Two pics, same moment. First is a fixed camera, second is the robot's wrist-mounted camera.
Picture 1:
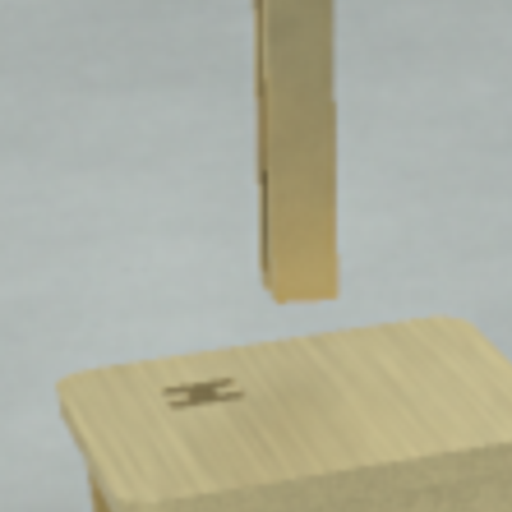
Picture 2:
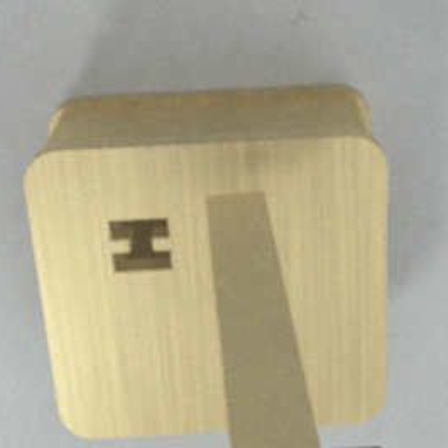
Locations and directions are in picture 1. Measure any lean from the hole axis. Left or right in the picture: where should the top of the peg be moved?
Left
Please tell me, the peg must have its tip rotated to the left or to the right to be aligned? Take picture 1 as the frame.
To the right.
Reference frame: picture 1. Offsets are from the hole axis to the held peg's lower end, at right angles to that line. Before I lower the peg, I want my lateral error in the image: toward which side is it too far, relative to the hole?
The right.
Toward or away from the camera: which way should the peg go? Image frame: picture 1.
Toward the camera
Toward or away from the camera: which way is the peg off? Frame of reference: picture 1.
Away from the camera
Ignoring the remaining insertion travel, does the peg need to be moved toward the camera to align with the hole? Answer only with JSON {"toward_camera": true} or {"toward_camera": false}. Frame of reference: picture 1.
{"toward_camera": true}
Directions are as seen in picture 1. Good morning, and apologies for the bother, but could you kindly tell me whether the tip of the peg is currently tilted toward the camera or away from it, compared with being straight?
Away
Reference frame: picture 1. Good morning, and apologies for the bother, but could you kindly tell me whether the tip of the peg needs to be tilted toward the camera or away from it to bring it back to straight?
Toward
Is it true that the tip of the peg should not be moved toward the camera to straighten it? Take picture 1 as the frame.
No
